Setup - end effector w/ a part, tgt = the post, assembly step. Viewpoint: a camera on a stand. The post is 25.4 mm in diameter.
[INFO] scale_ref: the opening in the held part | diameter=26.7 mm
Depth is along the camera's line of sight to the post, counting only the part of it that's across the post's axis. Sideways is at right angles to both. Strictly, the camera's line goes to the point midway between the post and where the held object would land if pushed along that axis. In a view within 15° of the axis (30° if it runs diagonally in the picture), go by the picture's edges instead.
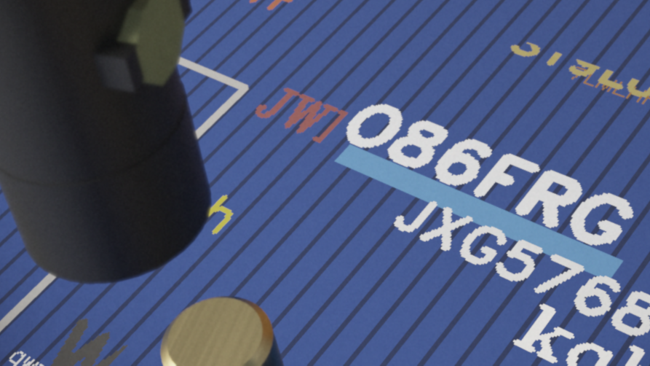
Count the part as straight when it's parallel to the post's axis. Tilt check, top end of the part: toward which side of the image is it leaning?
Right

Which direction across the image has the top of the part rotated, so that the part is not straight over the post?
Right

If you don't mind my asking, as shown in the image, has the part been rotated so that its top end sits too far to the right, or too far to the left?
Its top end sits 3° too far to the right.

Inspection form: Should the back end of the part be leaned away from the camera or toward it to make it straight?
The back end should be leaned 2° toward the camera.

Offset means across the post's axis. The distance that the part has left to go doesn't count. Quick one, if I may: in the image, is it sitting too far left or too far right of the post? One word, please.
left

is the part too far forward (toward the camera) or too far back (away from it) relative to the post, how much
too far forward, 14 mm
